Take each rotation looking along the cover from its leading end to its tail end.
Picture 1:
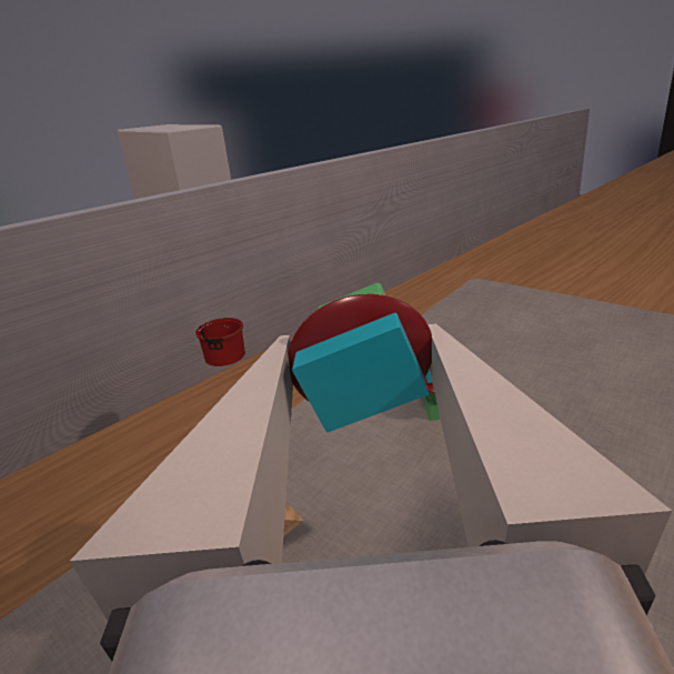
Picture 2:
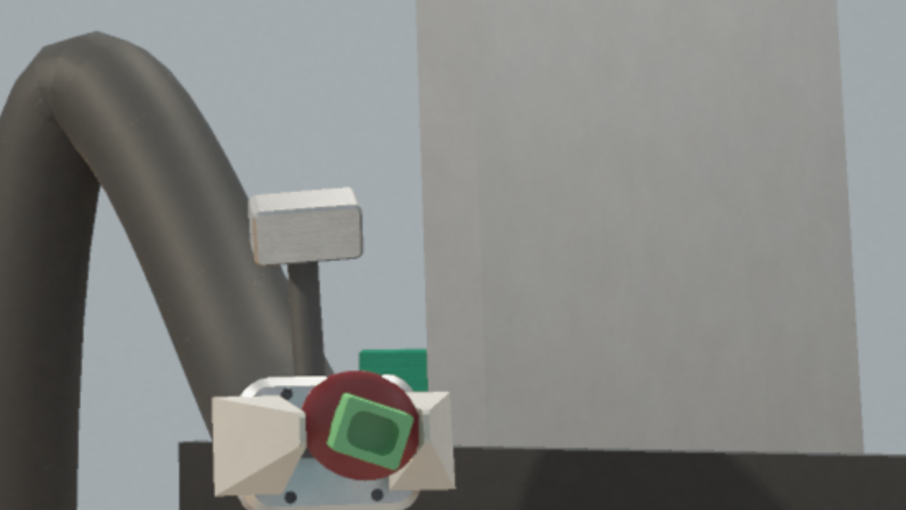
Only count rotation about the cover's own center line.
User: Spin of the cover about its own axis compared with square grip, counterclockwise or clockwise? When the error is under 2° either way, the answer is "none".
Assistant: Clockwise
